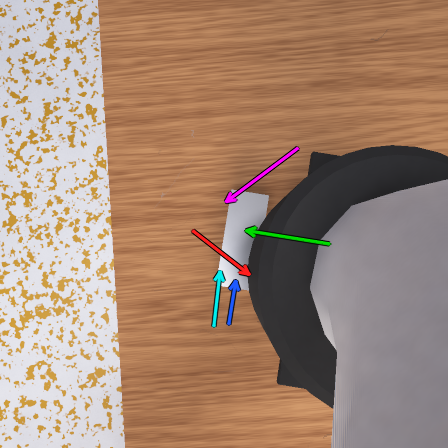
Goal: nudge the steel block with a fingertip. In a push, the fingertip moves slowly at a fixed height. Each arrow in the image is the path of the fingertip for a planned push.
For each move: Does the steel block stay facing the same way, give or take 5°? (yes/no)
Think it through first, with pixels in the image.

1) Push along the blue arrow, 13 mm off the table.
Center of mass: (241, 240)
Path: (228, 323) to (235, 281)
The line of the push goes through the center of mass.
That leaves almost no lever to turn it.
Answer: yes
